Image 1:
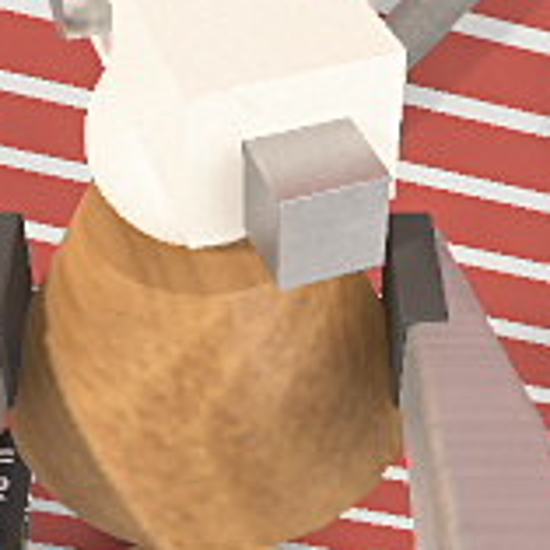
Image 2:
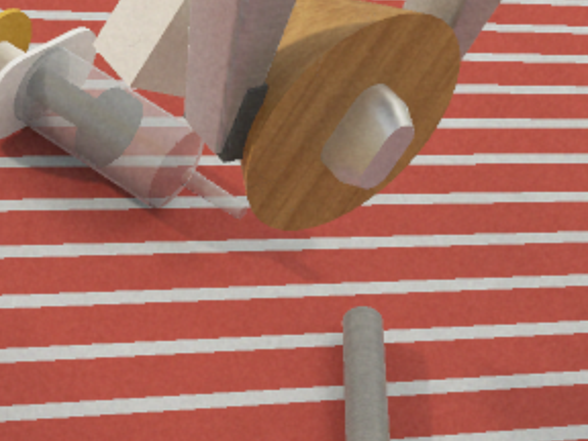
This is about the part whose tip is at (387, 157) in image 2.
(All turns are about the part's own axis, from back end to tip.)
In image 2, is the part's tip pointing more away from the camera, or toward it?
toward
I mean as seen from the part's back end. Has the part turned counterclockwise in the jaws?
yes
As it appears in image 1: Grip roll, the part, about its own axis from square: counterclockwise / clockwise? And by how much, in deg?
counterclockwise, 20 degrees
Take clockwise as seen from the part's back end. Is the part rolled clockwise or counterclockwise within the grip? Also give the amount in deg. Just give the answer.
counterclockwise, 20 degrees
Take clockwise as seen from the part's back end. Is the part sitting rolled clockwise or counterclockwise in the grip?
counterclockwise
